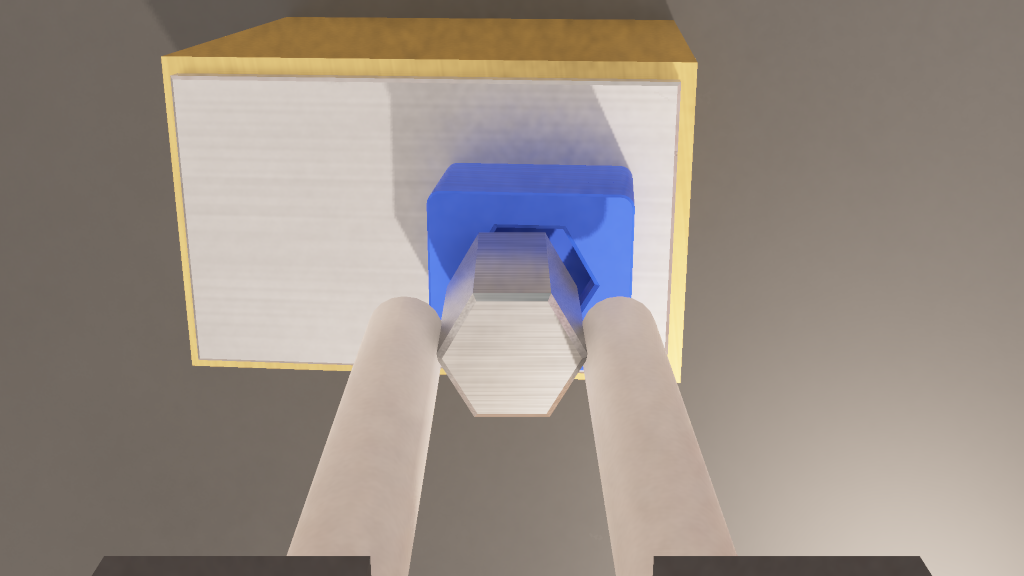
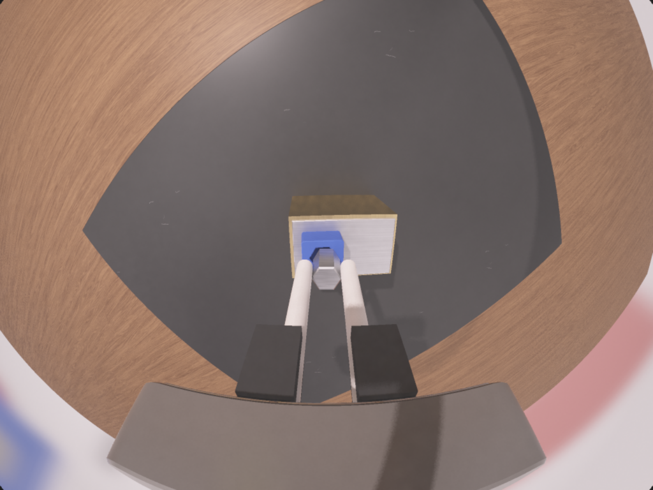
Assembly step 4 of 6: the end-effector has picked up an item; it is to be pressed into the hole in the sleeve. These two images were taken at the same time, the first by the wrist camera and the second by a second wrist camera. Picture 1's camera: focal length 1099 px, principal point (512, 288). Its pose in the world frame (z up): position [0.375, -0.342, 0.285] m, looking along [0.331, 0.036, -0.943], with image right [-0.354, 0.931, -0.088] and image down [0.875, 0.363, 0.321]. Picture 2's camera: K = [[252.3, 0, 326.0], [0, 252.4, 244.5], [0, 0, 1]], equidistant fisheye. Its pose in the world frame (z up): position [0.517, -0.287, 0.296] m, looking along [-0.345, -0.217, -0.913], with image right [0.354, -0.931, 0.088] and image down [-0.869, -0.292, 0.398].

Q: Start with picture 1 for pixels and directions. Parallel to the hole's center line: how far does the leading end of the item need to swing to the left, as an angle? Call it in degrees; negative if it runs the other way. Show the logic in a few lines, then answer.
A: Leading end at (512, 284)
30 mm back along its center line: (512, 352)
If it were straight, that would be at (493, 351)
The difference has a component of 18.2 px to the right
At about 7.04 px/mm, that's 18.2 / 7.04 = 2.6 mm
Its back end leans asin(2.6 / 30) = 5° that way, so its leading end points to the left
=> -5
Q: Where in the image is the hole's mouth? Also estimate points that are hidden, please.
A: (529, 283)
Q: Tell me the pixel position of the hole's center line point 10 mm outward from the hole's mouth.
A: (524, 303)
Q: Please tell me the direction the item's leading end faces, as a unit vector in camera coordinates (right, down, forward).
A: [0.00, -0.32, 0.95]
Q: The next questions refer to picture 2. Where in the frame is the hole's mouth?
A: (322, 258)
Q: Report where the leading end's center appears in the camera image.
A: (326, 258)
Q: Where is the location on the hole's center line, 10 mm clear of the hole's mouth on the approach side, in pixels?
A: (323, 264)
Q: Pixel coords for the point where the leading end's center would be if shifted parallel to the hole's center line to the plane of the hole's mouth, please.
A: (326, 258)
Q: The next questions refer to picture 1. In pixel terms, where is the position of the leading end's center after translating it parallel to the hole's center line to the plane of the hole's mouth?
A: (512, 282)
